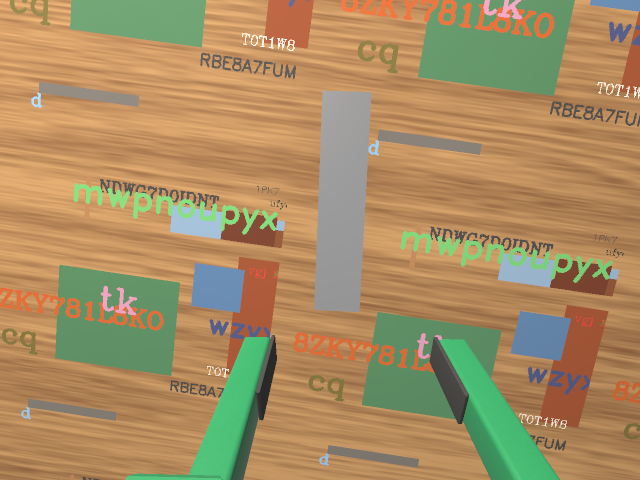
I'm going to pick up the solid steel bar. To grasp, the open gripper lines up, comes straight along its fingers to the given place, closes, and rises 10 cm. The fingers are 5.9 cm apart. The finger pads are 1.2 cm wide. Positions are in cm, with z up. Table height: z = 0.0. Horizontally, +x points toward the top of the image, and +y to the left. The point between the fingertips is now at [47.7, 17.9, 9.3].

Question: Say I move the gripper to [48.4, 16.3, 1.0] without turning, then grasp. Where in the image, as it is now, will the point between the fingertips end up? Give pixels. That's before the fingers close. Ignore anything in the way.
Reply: [365, 278]

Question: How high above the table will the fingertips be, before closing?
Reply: 1.0 cm

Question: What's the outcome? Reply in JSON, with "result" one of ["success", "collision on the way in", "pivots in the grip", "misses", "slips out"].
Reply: {"result": "collision on the way in"}

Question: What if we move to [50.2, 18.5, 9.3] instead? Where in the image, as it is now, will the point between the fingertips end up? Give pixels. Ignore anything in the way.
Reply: [338, 284]

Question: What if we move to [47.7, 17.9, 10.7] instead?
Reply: [357, 370]

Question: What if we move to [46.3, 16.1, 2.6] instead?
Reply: [371, 317]

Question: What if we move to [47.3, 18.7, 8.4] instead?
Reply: [332, 346]
